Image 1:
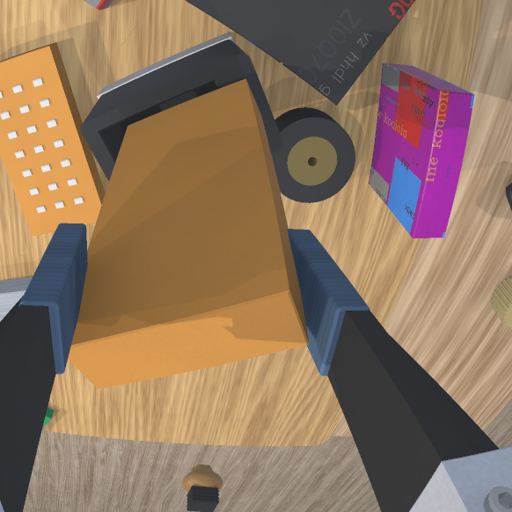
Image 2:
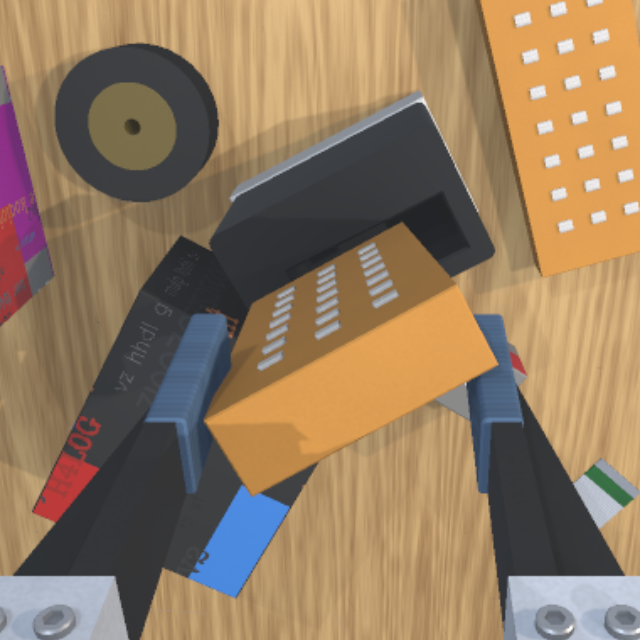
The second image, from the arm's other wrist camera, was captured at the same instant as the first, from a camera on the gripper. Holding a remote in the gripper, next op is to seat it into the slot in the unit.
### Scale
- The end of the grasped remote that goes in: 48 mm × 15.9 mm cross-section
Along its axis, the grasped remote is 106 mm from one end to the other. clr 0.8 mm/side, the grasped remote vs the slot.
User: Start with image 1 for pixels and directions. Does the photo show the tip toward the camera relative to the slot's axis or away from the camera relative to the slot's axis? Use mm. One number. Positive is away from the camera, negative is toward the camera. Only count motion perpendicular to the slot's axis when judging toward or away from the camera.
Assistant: -4.8
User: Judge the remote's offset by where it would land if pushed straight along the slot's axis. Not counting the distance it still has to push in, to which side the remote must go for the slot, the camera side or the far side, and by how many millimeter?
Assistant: To the far side, 4.8 mm.
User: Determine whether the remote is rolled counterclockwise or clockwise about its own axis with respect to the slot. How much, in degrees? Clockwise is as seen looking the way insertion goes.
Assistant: counterclockwise, 1°
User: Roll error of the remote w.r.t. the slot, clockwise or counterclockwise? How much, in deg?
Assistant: counterclockwise, 1°
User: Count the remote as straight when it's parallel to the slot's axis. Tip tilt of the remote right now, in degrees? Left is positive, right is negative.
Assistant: -3°
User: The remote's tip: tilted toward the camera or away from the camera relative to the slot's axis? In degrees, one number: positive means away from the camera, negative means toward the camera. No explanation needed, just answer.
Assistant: -8
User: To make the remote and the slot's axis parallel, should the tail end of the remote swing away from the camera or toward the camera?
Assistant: toward
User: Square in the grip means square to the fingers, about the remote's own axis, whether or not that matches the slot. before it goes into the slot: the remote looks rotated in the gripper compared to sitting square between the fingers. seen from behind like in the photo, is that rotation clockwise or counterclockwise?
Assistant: counterclockwise
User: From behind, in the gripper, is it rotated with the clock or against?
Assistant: against
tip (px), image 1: [194, 119]
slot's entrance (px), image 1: [165, 125]
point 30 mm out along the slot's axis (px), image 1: [163, 151]
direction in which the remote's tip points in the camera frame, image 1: [0.11, -0.67, 0.73]
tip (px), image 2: [340, 286]
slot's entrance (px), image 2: [377, 259]
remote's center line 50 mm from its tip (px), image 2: [344, 323]
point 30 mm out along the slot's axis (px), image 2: [379, 292]
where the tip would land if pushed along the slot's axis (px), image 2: [341, 278]
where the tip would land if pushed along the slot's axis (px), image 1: [193, 113]
